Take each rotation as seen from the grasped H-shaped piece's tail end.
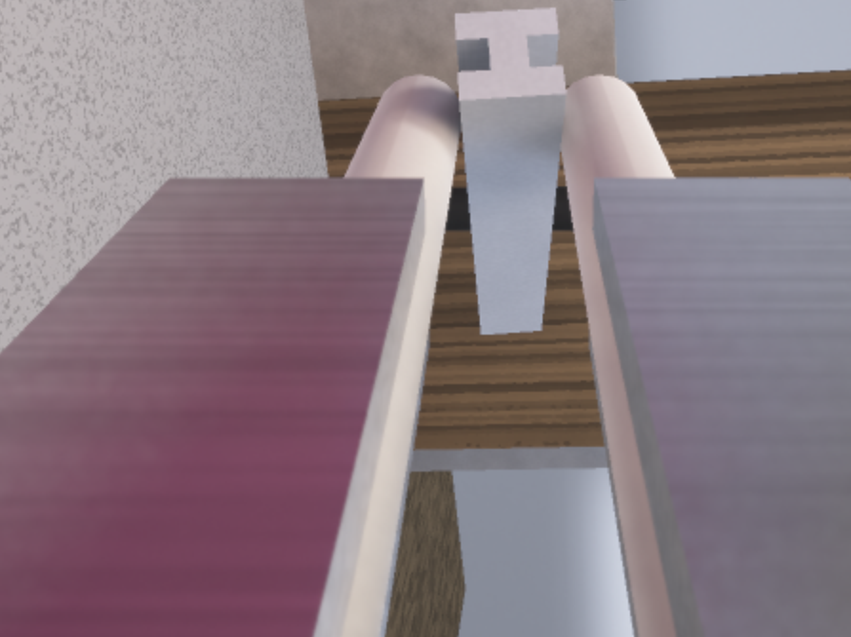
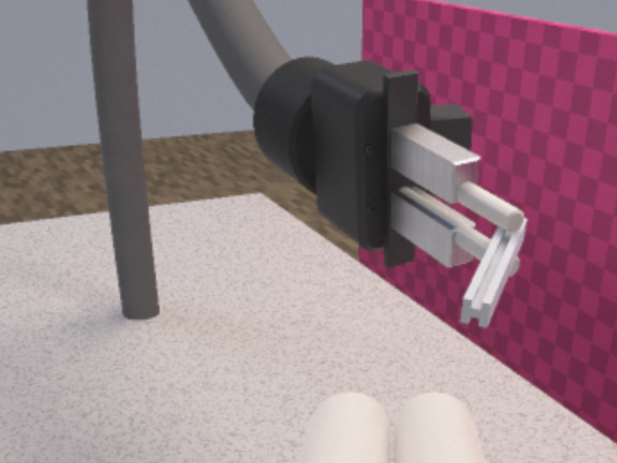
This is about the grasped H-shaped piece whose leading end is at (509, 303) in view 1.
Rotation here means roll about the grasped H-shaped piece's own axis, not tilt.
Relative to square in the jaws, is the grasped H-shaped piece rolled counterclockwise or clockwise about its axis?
Counterclockwise

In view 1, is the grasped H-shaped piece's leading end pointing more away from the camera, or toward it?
Away
